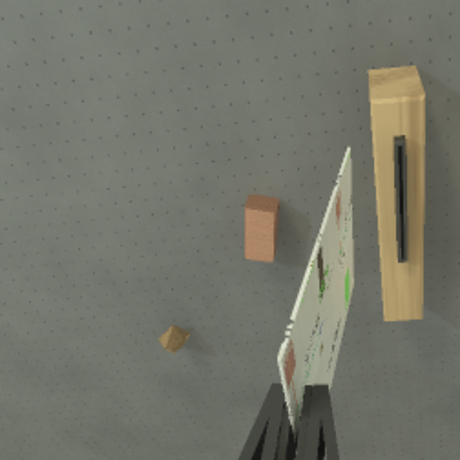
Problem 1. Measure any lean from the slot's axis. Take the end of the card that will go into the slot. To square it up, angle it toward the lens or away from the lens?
Away from the lens

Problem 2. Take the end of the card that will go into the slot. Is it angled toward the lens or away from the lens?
Toward the lens

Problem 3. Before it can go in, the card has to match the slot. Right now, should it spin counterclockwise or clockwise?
counterclockwise

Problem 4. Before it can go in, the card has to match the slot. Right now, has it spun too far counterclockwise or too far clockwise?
clockwise

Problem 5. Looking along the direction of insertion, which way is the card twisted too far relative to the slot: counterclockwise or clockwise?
clockwise

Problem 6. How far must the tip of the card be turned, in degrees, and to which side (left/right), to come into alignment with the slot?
8 degrees, left

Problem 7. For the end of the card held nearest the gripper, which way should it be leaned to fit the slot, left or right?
right

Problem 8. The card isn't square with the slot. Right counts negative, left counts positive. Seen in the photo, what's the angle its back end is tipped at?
8°

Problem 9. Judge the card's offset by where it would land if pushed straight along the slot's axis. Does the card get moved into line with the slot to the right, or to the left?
right

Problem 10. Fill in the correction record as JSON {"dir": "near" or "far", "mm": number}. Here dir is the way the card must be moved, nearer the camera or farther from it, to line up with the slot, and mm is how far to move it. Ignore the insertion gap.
{"dir": "far", "mm": 20.3}
